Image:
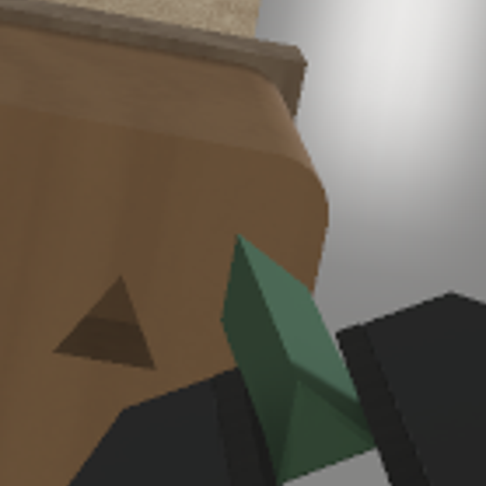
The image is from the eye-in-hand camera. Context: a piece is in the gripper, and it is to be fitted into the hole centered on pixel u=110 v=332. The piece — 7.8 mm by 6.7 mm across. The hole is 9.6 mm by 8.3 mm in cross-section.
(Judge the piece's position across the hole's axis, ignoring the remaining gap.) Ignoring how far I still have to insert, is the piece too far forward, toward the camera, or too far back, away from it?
It's too far forward.
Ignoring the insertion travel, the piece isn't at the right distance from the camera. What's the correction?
Move it farther from the camera.
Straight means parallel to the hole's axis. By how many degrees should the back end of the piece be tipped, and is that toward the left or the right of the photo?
3°, toward the left.
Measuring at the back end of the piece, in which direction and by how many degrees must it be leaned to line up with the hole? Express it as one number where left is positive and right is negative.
+3°
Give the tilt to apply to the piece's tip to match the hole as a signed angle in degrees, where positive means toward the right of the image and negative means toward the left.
+3°
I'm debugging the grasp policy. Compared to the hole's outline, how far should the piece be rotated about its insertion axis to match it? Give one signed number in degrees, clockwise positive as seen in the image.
31°
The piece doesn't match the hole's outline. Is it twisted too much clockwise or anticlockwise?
anticlockwise
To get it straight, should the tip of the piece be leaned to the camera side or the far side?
Lean it 2° to the far side.
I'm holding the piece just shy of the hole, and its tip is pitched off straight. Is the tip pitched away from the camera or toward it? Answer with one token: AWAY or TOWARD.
TOWARD
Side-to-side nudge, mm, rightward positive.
-13 mm
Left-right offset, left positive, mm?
-13 mm
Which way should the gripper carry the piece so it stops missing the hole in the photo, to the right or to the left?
It should carry it to the left.
